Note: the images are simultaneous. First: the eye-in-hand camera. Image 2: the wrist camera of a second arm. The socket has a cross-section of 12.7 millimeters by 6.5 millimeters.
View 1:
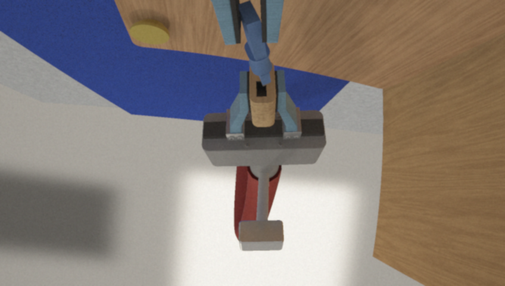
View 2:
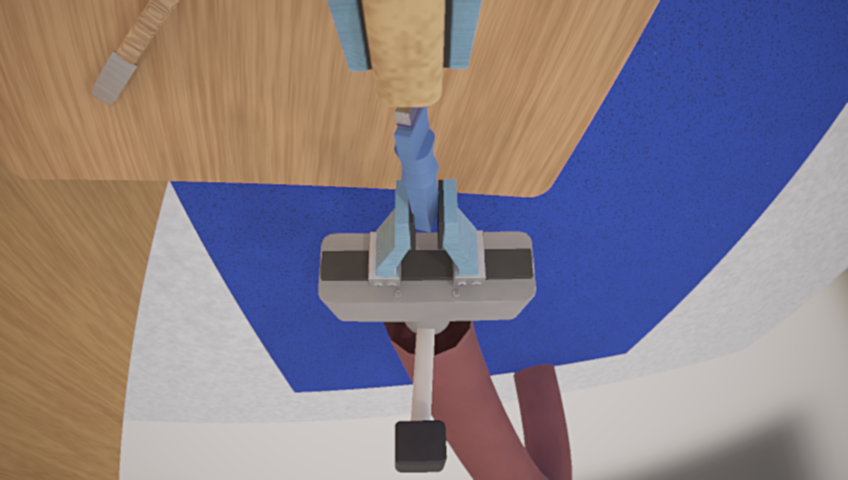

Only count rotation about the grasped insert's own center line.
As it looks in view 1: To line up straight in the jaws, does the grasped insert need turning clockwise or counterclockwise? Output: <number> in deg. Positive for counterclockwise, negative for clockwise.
-19
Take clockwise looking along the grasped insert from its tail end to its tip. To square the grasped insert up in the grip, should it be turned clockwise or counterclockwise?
clockwise
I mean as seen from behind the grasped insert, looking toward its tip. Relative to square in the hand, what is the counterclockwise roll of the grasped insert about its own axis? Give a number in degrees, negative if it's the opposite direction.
+19
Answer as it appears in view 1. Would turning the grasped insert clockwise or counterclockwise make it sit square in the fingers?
clockwise
